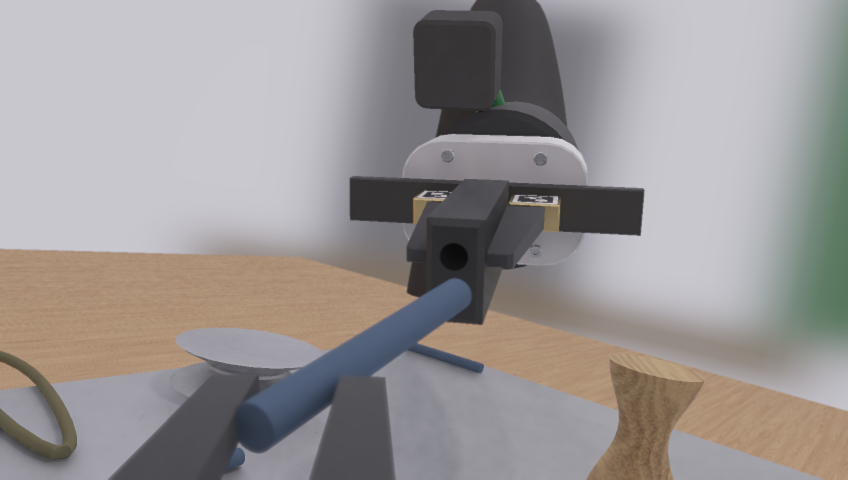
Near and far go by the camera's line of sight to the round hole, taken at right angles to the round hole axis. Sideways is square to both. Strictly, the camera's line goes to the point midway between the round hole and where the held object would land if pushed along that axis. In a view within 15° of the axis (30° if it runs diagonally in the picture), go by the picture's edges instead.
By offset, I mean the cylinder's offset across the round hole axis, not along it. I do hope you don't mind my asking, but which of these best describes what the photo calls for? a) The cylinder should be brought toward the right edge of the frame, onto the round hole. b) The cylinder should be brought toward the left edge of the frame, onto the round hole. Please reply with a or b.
b
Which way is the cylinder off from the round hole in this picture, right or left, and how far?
Right, 4.9 mm
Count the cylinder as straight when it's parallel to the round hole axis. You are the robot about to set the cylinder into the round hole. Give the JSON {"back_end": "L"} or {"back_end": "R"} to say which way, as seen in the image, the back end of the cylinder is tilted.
{"back_end": "L"}
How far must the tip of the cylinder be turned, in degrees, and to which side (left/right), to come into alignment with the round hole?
13 degrees, left
